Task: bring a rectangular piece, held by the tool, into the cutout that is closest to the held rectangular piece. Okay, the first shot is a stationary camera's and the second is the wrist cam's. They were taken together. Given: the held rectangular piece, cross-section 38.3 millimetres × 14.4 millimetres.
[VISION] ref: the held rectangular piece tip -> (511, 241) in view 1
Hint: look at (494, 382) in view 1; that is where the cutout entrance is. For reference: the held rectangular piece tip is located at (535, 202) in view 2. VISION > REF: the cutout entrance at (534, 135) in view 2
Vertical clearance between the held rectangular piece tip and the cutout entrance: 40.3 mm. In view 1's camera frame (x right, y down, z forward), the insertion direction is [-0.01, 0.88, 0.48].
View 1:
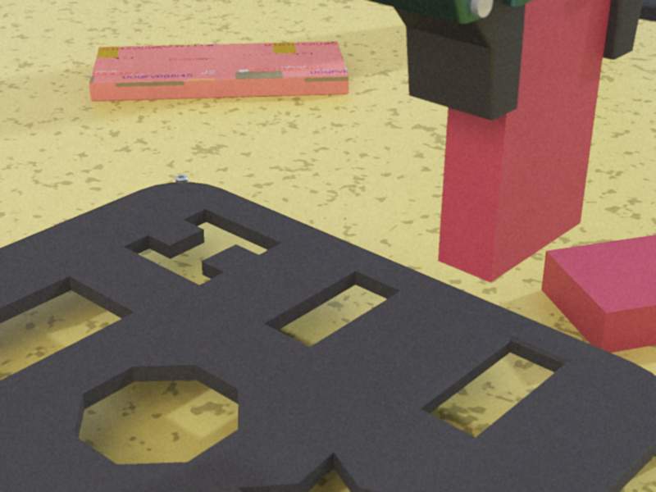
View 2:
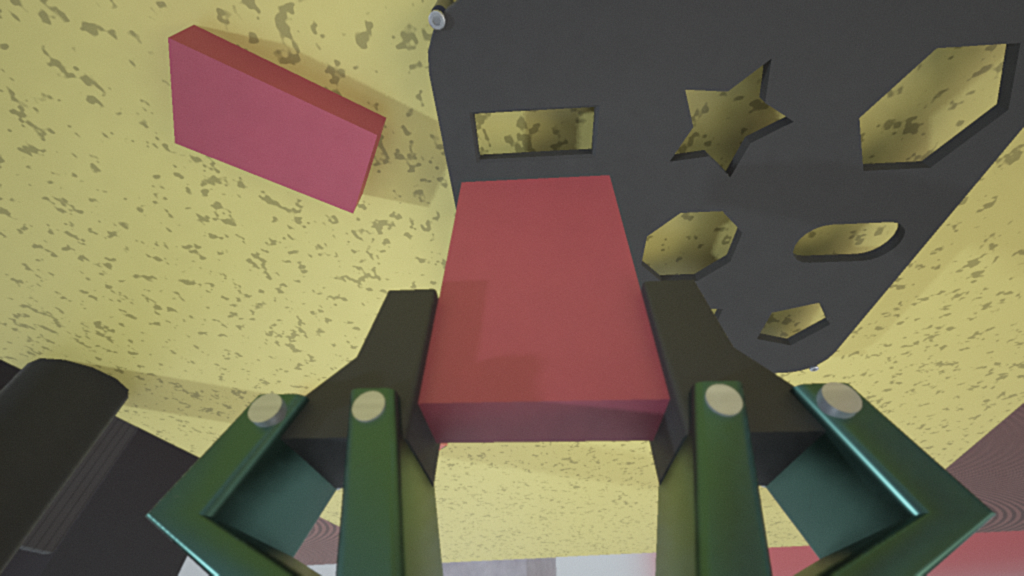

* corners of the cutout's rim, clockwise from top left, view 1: (420, 405), (511, 337), (564, 361), (475, 433)
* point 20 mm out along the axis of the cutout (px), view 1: (501, 315)
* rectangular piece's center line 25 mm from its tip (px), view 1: (521, 142)
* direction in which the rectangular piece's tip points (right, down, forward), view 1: [-0.01, 0.88, 0.48]
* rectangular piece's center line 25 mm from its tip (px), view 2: (537, 264)
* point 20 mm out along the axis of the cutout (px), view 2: (536, 165)
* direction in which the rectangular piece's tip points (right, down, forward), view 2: [0.02, -0.72, 0.69]
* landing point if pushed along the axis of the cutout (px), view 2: (533, 134)
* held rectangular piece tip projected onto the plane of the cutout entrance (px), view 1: (497, 382)
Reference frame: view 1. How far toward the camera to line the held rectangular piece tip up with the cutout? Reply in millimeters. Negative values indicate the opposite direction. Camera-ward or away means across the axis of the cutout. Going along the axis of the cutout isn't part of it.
0
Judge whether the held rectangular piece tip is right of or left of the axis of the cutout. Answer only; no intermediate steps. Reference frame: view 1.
right
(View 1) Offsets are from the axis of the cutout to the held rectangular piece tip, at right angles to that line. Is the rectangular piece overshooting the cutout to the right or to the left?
right
